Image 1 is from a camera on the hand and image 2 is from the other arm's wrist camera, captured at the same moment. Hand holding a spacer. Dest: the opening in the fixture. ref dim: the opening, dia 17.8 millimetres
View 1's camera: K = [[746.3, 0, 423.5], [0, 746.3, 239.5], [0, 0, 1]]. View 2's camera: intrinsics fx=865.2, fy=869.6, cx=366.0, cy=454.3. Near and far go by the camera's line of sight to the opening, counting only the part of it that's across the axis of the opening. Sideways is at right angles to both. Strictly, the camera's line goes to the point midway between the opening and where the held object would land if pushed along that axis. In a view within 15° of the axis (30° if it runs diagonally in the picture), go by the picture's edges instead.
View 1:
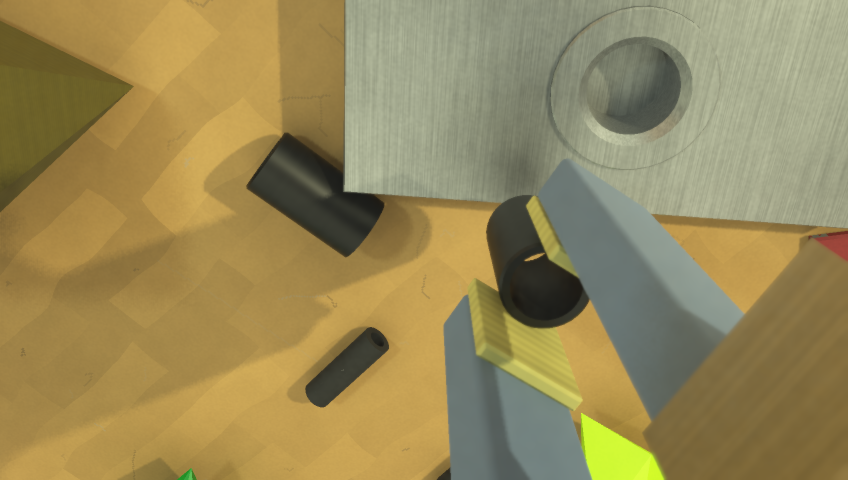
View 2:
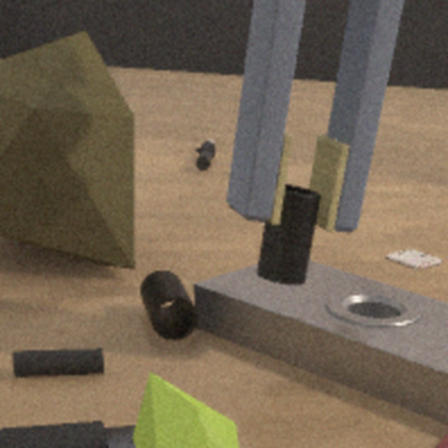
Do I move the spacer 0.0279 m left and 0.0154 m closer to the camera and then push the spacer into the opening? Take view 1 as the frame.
No. That move goes the wrong way. Tilt the spacer's tail end 6.0 degrees left and 6.1 degrees farther from the camera, pivoting on its tip. Move the spacer 0.0279 m right and 0.0154 m closer to the camera. Then slide it straight in.
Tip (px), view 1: [525, 232]
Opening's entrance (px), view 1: [635, 93]
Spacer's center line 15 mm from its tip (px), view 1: [536, 260]
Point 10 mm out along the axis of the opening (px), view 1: [645, 109]
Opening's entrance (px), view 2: [374, 306]
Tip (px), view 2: [281, 277]
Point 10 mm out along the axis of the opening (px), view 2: [377, 276]
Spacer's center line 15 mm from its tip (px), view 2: [289, 229]
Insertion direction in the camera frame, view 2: [-0.09, 0.86, 0.49]
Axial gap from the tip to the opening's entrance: 0.0105 m
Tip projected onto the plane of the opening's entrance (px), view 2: [279, 310]
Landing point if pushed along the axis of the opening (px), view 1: [522, 209]
